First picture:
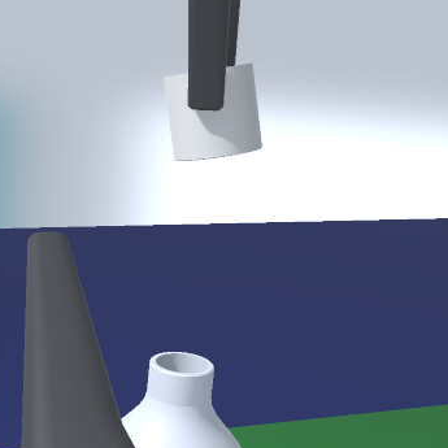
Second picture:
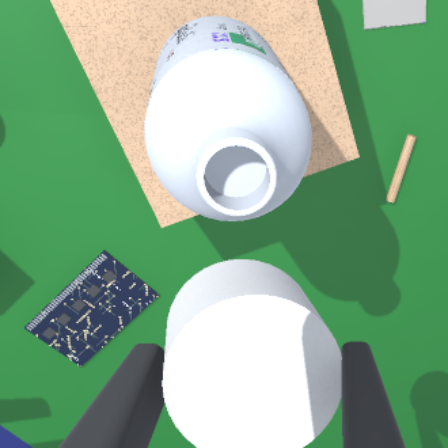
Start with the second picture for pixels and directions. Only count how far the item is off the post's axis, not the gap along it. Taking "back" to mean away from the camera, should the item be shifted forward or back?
forward

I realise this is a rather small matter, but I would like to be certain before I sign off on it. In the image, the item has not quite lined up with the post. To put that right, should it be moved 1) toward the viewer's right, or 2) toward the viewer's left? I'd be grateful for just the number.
1

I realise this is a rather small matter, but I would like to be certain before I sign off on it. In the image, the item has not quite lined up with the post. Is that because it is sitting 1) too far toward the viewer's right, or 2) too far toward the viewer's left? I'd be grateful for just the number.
2

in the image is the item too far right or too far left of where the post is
too far left

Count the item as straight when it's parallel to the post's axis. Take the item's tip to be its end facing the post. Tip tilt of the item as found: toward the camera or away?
As found, the tip is tilted 13° away from the camera.

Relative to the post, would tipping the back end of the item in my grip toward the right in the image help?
No

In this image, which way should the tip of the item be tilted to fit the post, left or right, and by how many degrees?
Right, 3 degrees
